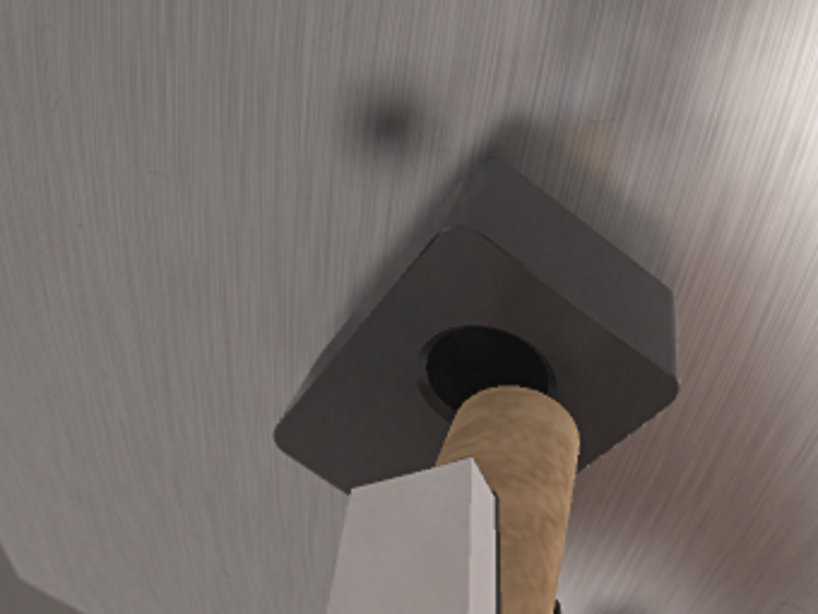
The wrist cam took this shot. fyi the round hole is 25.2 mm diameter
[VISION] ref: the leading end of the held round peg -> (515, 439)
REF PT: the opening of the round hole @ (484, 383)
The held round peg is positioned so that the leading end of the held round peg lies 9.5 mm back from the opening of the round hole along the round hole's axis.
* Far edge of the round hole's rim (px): (474, 426)
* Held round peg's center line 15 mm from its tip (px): (501, 489)
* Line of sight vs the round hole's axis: 42 degrees
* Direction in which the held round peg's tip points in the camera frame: [0.19, -0.30, 0.93]
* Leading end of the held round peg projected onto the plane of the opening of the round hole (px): (522, 407)

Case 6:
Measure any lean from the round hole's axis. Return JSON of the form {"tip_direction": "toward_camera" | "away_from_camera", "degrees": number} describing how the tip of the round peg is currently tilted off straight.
{"tip_direction": "away_from_camera", "degrees": 8}

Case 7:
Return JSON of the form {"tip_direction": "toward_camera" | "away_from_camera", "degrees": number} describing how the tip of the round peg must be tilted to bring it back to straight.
{"tip_direction": "toward_camera", "degrees": 8}

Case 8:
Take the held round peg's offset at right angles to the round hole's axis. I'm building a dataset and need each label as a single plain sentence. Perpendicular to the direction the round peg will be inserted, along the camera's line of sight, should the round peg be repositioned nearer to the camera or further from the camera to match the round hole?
It should be repositioned nearer to the camera.

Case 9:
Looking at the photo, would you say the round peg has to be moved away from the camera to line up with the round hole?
No

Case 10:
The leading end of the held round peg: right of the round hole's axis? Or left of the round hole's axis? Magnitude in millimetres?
Right, 8.6 mm
